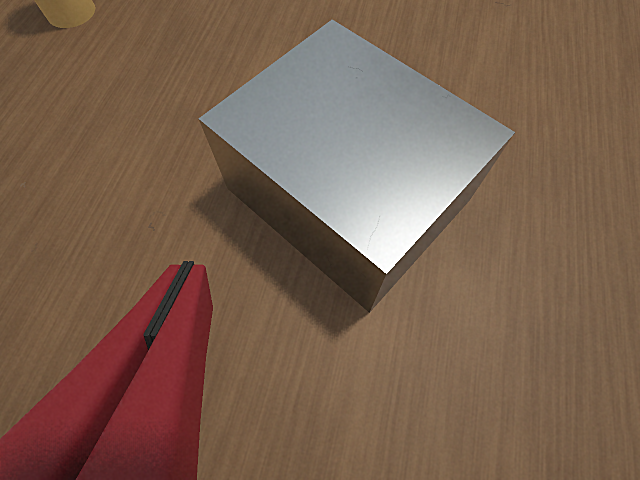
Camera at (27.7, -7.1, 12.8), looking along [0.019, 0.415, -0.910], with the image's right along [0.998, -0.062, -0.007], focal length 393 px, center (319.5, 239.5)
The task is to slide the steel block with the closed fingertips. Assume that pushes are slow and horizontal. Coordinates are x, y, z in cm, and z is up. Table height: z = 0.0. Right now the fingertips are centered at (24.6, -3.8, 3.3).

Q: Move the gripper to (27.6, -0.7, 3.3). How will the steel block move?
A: It slides along with almost no turn.

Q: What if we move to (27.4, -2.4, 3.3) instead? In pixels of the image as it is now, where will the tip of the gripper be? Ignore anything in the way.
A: (300, 229)
